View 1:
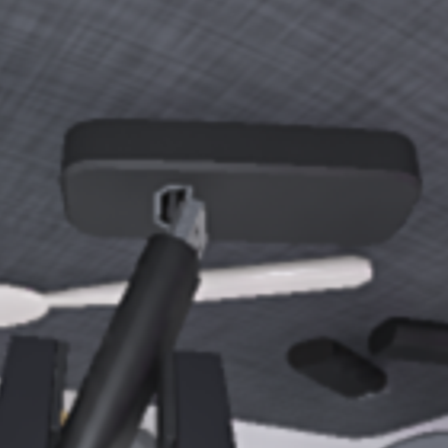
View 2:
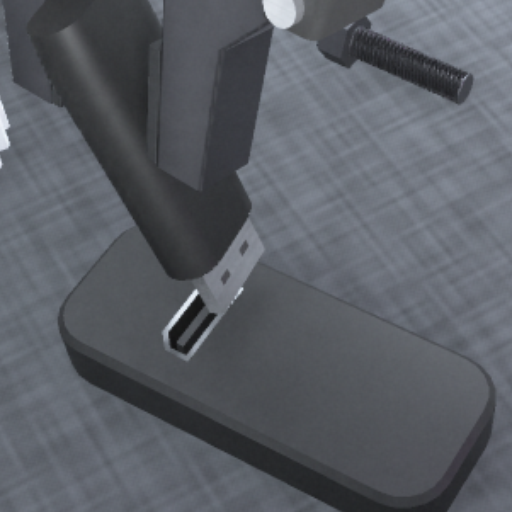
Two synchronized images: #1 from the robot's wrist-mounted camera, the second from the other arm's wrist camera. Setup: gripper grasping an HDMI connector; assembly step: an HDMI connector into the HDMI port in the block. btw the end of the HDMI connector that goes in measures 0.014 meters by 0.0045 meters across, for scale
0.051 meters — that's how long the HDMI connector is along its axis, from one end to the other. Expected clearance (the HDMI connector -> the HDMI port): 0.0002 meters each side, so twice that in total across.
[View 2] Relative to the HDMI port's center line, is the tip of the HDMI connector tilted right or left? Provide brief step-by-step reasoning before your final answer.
Tip at (233, 281)
30 mm back along its center line: (147, 126)
If it were straight, that would be at (210, 143)
The difference has a component of 58.0 px left
At about 7.39 px/mm, that's 58.0 / 7.39 = 7.8 mm
Its tail end leans asin(7.8 / 30) = 15° that way, so its tip points right
Answer: Right

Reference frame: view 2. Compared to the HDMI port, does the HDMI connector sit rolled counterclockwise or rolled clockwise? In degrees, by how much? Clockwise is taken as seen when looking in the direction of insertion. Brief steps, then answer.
Across its tip, its midline runs from (213, 314) to (253, 249)
Matched to the HDMI port, that would run from (209, 313) to (257, 250)
So it's rolled about 7° counterclockwise
Answer: 7 degrees counterclockwise

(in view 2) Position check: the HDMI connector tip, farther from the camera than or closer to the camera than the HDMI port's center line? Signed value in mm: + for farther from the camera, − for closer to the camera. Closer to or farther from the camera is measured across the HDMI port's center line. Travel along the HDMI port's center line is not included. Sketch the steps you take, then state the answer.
View 2: tip at (233, 281), HDMI port at (198, 316)
View 1: tip at (193, 218), HDMI port at (172, 208)
Let g be the gap along the axis, d the offset away from view 2's camera, and s the offset to the right in view 2
s ≈ 6.4 mm
In view 2 it looks 4.1 mm out along the axis: 0.6 g + 0.8 d - 0.02 s = 4.1
In view 1 it looks 1.9 mm out along the axis: 0.86 g - 0.38 d - 0.33 s = 1.9
Solving: g = 5.3 mm, d = 1.3 mm
Answer: 1.3

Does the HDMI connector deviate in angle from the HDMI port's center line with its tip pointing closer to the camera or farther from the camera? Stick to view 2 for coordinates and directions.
Closer

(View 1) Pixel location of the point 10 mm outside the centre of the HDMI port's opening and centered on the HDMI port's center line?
(171, 254)

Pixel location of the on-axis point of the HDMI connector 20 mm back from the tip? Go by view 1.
(153, 311)

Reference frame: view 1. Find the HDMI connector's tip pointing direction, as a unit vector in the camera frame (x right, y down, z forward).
[0.40, -0.84, 0.37]

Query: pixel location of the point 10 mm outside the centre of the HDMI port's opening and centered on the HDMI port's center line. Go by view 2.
(190, 277)

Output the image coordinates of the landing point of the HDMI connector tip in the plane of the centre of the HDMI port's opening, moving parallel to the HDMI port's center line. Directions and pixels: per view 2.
(237, 301)

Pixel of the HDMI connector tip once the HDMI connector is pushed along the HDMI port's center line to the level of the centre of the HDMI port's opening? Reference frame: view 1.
(193, 194)
